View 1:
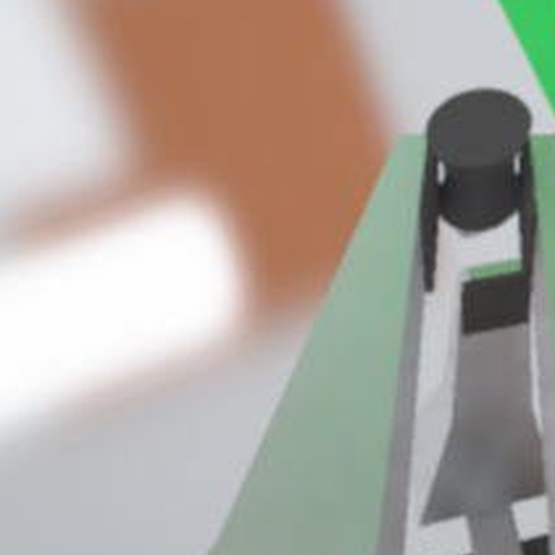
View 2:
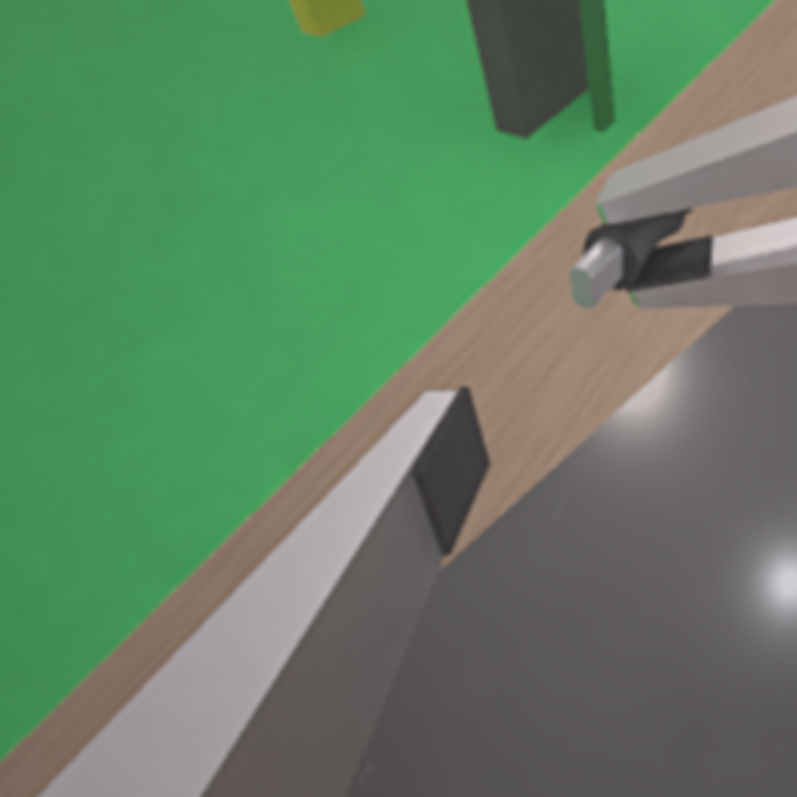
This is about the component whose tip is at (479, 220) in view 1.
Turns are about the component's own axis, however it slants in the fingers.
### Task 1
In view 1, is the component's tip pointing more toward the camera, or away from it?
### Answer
Away

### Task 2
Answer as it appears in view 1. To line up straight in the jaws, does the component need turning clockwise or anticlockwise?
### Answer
Clockwise
